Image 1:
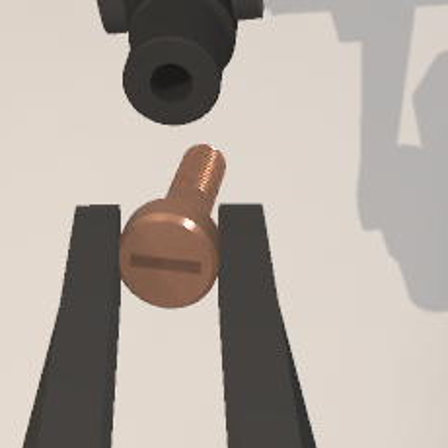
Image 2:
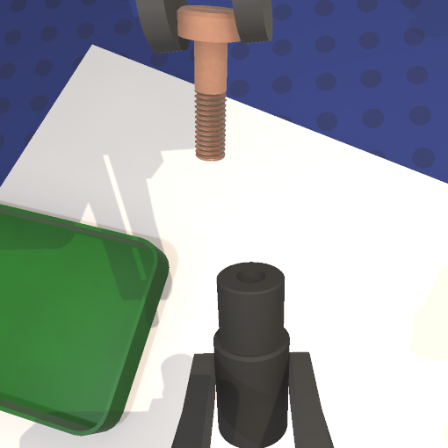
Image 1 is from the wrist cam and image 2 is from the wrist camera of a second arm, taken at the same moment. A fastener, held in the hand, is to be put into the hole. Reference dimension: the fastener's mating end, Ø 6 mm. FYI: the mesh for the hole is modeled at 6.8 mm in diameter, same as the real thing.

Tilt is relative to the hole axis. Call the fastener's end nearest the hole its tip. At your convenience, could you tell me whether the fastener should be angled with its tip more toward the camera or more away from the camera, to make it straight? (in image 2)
Toward
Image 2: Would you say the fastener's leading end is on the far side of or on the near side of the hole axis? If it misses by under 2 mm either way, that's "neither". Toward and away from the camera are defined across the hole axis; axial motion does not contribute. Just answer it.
neither
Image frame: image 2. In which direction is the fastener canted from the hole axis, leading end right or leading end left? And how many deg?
left, 3°
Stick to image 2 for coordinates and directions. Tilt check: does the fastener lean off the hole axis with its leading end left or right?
left
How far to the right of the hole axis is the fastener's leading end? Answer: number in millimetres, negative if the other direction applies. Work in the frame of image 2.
-7.7
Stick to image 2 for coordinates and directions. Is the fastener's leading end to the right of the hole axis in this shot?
no
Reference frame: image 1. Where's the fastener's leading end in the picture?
(204, 164)
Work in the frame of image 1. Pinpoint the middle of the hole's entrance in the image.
(171, 82)
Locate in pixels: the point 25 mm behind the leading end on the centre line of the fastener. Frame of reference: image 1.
(167, 259)
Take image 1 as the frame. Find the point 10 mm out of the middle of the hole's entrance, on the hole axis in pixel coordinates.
(164, 113)
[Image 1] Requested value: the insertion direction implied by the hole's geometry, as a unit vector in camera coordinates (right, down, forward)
[0.07, -0.35, 0.93]
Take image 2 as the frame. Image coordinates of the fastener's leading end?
(210, 156)
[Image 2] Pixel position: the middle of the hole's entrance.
(250, 276)
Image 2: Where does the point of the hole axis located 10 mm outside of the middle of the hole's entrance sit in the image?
(250, 235)
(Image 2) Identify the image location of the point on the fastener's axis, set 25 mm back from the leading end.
(211, 16)
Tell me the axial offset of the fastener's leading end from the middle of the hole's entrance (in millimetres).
27.8 mm
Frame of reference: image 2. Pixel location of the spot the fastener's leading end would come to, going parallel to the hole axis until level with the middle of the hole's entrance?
(216, 279)
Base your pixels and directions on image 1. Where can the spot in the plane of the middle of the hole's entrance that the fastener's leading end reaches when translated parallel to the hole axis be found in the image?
(218, 69)
